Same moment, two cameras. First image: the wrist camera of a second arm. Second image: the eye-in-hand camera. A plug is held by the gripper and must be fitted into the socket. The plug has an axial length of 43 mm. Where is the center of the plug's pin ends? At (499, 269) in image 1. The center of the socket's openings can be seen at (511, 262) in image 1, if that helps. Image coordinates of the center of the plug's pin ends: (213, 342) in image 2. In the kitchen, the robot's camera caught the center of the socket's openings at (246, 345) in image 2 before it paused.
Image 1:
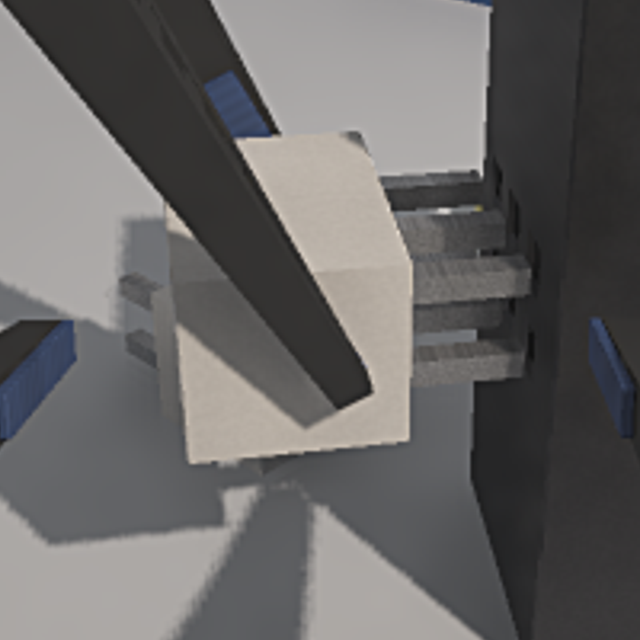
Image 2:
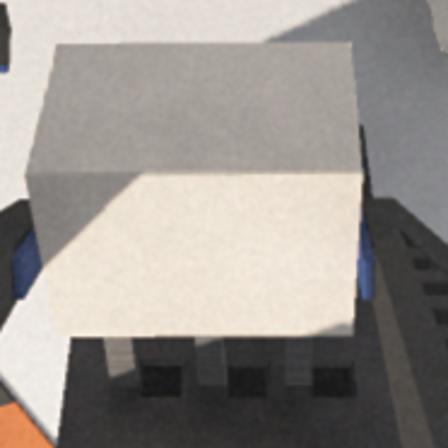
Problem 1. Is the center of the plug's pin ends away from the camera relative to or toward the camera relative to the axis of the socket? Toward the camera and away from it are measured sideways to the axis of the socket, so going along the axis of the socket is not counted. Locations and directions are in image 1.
toward

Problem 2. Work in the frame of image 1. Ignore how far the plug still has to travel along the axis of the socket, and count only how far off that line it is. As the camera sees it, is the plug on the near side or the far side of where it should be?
the near side

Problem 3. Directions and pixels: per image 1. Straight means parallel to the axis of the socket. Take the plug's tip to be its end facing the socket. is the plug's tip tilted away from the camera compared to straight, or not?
yes

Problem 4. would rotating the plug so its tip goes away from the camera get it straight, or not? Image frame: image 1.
no

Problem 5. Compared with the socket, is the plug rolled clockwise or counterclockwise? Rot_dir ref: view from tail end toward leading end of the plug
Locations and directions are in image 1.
clockwise
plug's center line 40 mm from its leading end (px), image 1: (192, 294)
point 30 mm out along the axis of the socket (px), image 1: (289, 274)
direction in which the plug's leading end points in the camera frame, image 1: [0.98, -0.09, 0.17]
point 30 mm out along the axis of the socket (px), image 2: (253, 191)
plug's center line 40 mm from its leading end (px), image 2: (199, 119)
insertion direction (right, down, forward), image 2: [-0.05, 0.72, 0.69]
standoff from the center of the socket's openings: 2.7 mm
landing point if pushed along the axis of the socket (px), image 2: (213, 354)
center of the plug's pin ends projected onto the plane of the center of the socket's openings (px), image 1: (519, 268)
